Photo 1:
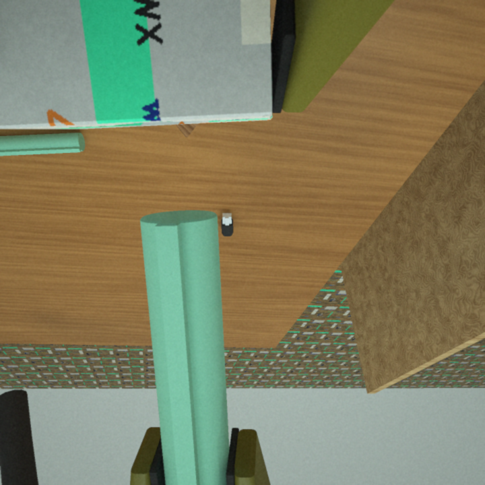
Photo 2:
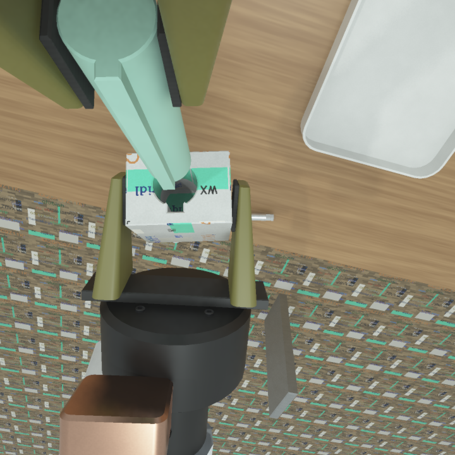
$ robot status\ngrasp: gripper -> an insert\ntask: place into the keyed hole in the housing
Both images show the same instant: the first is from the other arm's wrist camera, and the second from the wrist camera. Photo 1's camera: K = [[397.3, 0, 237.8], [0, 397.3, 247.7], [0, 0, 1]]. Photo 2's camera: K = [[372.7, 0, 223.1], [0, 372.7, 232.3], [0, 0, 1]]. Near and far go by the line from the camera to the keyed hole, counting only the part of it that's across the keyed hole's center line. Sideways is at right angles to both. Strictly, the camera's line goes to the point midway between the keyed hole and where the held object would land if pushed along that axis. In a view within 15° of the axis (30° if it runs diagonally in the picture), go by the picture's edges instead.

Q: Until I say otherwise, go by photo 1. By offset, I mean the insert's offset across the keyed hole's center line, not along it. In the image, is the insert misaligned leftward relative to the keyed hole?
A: No
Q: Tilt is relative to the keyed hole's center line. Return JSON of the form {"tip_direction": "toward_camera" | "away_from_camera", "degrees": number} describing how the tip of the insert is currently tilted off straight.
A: {"tip_direction": "away_from_camera", "degrees": 3}
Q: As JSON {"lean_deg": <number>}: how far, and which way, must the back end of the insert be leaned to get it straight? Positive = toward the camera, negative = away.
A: {"lean_deg": -3}
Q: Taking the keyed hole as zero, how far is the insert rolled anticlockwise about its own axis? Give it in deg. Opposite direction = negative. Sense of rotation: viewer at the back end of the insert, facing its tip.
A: 0
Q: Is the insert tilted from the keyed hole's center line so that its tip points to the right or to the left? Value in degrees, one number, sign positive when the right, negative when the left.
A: 1
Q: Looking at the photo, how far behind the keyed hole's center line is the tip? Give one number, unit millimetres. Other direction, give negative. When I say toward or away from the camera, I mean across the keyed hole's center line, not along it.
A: 3.0
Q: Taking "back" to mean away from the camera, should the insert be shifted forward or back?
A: forward
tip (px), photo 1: (179, 215)
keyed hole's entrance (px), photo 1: (166, 123)
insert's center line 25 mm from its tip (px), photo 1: (186, 314)
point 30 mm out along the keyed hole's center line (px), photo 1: (178, 256)
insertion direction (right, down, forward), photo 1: [-0.04, -0.96, -0.28]
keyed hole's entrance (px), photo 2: (175, 183)
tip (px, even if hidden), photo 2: (168, 161)
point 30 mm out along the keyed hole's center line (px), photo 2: (166, 160)
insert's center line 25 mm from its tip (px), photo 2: (159, 139)
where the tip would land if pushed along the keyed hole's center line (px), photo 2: (174, 176)
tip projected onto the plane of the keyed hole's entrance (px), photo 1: (170, 123)
